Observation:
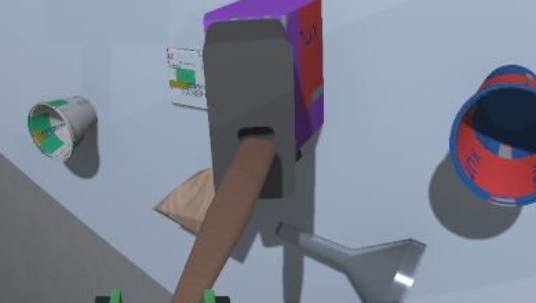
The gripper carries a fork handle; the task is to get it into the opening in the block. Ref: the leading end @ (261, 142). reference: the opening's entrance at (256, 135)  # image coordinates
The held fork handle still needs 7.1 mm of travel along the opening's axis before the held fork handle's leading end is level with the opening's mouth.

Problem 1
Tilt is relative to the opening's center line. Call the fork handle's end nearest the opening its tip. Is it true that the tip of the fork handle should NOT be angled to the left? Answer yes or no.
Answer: no
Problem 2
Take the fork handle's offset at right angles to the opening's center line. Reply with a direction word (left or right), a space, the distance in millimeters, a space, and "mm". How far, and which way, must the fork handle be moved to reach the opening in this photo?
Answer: left 1.7 mm
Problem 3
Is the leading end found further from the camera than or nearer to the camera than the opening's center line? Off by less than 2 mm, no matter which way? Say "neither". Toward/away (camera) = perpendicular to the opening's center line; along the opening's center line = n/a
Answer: neither
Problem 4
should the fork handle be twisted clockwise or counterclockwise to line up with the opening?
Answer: counterclockwise
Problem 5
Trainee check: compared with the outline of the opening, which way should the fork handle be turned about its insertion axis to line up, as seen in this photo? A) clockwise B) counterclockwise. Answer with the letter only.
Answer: B
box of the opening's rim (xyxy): [237, 126, 274, 143]
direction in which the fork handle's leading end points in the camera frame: [0.35, -0.46, 0.82]
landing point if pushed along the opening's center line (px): (260, 135)
